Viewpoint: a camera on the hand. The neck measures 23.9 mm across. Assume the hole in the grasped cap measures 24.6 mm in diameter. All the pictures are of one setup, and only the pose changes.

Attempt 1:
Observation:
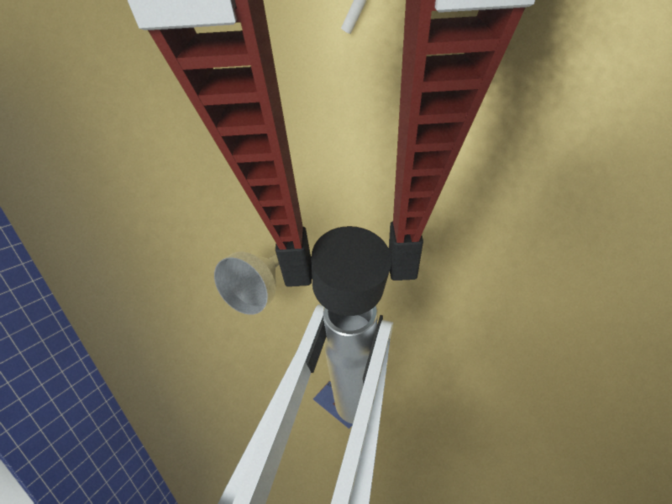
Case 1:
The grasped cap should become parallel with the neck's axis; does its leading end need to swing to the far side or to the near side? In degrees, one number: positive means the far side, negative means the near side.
-7
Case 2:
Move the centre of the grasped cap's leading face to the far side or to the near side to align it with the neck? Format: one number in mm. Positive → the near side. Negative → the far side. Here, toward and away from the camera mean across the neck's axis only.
-2.6
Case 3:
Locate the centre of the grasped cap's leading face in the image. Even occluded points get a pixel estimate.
[348, 283]
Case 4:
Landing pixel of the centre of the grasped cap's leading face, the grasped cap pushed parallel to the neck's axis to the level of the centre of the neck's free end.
[350, 315]

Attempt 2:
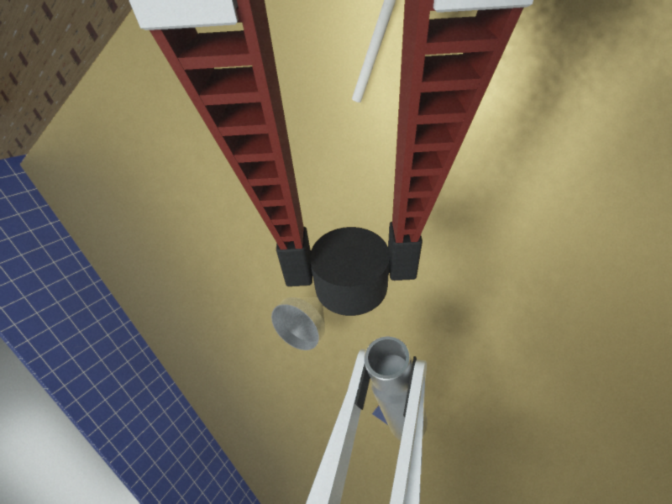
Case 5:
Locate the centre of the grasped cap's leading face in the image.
[351, 285]
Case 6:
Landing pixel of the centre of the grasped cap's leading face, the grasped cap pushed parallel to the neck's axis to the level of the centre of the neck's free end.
[378, 359]

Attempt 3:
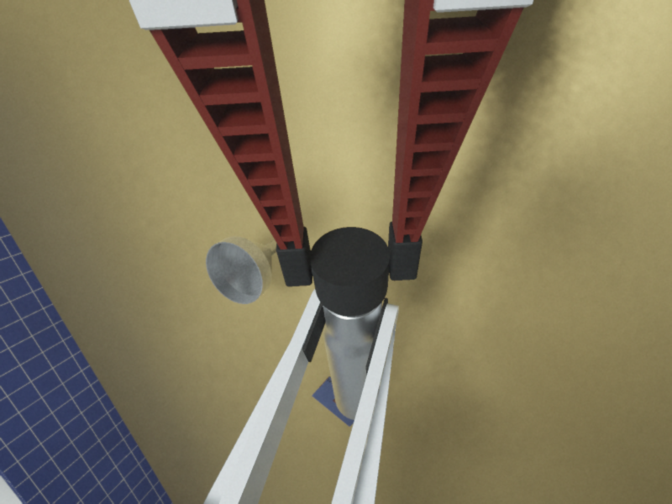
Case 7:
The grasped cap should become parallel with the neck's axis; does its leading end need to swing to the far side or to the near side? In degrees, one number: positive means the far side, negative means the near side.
0
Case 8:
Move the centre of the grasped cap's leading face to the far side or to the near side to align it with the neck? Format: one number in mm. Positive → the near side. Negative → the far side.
0.0
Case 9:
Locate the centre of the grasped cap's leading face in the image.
[351, 285]
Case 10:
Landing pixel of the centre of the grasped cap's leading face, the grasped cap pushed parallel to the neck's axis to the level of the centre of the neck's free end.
[351, 292]

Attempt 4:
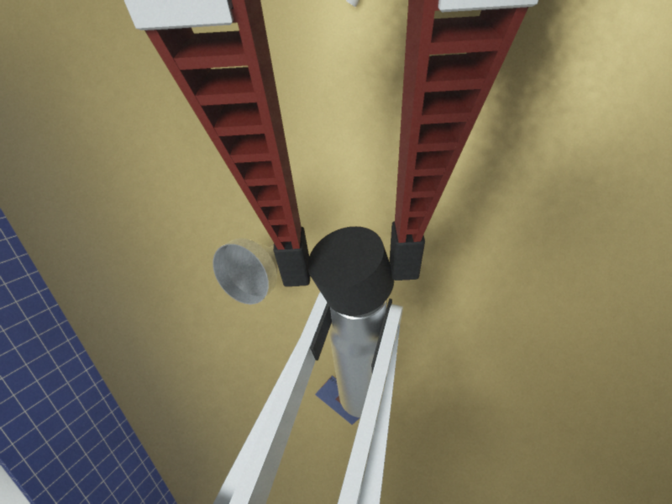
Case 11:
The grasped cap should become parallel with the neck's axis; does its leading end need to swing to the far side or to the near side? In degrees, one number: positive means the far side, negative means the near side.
-1
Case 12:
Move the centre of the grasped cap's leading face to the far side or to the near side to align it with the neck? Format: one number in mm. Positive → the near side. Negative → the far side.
-2.9
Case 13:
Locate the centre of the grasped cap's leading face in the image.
[358, 284]
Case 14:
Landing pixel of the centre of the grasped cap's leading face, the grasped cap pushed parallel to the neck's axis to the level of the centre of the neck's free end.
[359, 299]

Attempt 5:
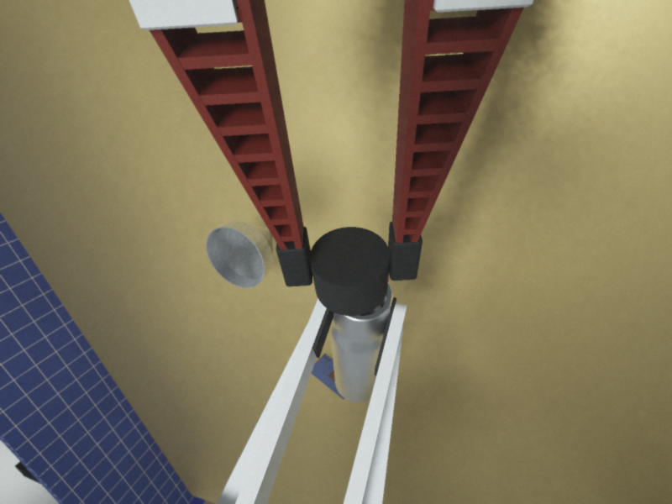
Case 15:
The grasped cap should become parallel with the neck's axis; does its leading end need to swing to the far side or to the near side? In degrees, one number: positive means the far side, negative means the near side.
5
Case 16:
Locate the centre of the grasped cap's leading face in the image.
[351, 285]
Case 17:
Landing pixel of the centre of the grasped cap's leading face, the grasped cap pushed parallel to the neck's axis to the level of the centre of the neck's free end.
[351, 292]

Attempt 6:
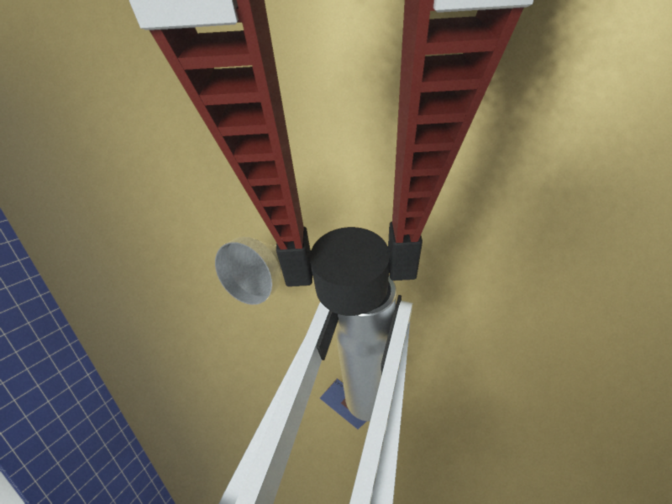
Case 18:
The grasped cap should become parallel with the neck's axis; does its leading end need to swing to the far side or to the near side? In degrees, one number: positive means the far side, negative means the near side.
0
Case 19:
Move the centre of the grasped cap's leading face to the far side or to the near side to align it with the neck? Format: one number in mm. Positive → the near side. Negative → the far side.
-0.4
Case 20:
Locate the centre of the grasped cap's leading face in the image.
[351, 285]
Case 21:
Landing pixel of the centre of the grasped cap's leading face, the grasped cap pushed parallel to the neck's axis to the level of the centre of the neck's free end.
[352, 290]

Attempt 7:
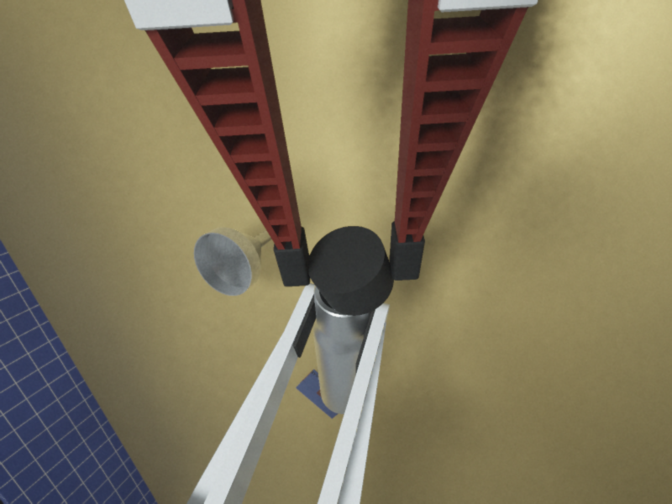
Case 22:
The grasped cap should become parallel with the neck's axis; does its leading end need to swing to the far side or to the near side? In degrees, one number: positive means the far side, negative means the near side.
-7
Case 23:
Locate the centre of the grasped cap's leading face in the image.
[358, 282]
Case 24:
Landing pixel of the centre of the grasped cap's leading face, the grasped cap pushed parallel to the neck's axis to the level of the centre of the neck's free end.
[357, 290]

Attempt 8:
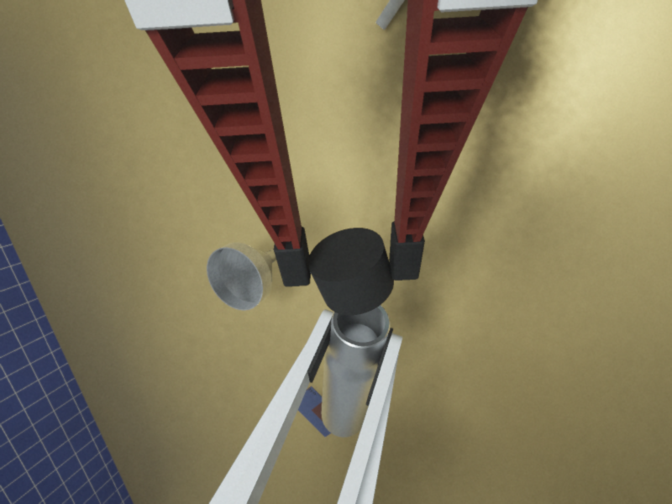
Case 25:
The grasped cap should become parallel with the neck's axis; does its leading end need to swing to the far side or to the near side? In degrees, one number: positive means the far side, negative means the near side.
4
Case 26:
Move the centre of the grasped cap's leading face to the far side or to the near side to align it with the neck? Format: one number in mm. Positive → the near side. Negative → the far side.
3.8
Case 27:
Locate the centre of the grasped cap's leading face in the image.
[358, 286]
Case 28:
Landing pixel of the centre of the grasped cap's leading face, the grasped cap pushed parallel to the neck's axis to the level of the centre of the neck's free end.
[354, 311]
